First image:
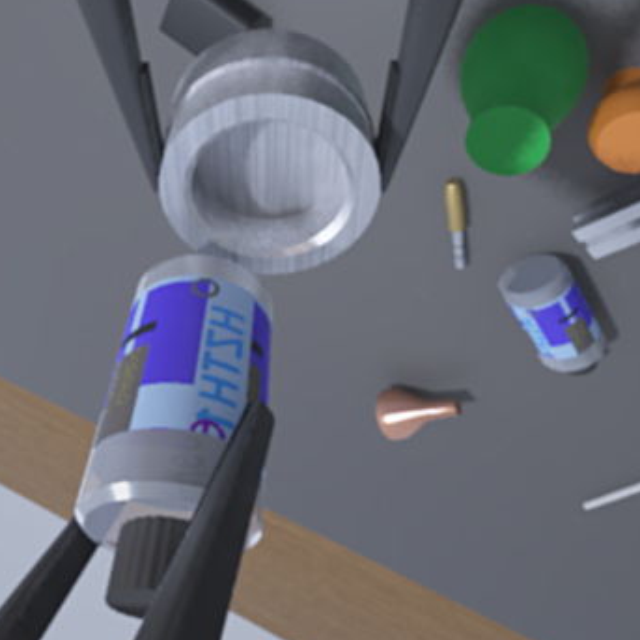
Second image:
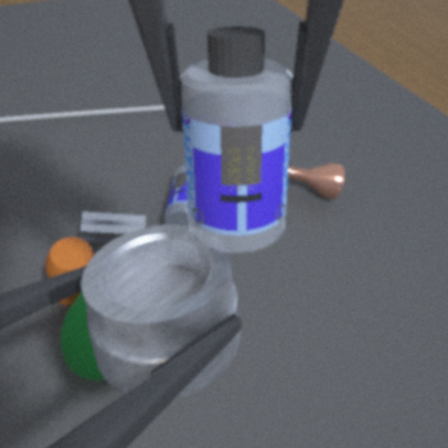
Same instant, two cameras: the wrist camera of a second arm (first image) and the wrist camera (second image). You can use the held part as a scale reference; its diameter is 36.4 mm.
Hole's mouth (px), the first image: (269, 194)
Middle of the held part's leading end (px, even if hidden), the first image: (206, 297)
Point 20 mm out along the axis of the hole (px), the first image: (269, 246)
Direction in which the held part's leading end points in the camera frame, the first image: [0.06, -0.66, 0.75]
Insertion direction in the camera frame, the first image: [0.01, -0.63, 0.78]
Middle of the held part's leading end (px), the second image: (236, 226)
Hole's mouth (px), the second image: (156, 267)
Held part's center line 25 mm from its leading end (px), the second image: (236, 168)
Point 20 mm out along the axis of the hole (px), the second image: (149, 223)
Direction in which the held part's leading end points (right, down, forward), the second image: [0.02, 0.89, 0.46]
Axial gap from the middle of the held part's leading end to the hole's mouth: 9.9 mm
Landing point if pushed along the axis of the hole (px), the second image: (238, 247)
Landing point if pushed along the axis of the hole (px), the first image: (208, 272)

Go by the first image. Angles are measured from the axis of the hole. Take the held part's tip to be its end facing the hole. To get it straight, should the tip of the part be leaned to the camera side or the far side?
Lean it 2° to the far side.

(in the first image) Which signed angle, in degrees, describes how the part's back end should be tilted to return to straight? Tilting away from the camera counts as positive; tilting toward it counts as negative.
-2°

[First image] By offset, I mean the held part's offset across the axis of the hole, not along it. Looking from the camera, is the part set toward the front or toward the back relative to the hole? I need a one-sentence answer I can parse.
It is set toward the back.

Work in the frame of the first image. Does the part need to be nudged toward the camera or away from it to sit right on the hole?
Toward it

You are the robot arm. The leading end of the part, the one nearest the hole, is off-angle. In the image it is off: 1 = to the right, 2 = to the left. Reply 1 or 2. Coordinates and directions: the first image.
1

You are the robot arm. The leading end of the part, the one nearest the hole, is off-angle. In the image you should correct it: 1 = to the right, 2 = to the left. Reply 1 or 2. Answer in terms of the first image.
2
